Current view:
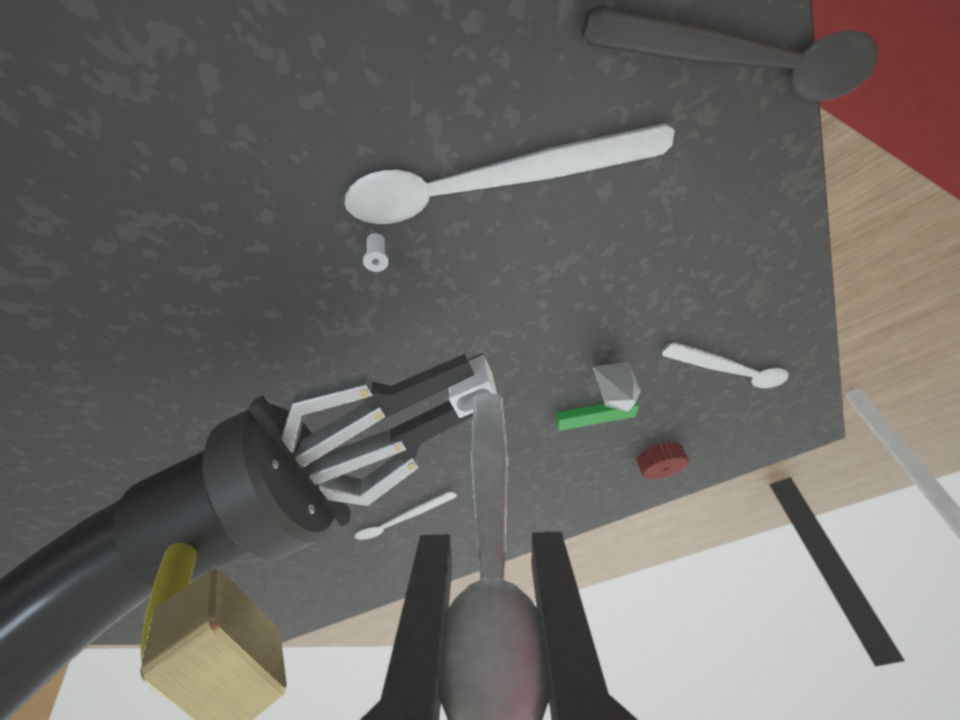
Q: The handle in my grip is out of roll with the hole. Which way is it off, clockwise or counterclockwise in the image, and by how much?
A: Clockwise, by 24°.
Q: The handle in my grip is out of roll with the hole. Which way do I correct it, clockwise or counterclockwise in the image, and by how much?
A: Counterclockwise, by 24°.
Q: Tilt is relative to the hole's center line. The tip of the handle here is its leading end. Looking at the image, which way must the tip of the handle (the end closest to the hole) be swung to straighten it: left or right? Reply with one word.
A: left
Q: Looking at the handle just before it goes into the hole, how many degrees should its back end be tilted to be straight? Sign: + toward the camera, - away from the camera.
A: -4°
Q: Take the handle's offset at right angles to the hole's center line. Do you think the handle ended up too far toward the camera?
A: Yes
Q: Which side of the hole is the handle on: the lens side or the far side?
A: the lens side
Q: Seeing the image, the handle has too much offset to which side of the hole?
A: The right
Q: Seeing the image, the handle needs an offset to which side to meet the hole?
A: The left
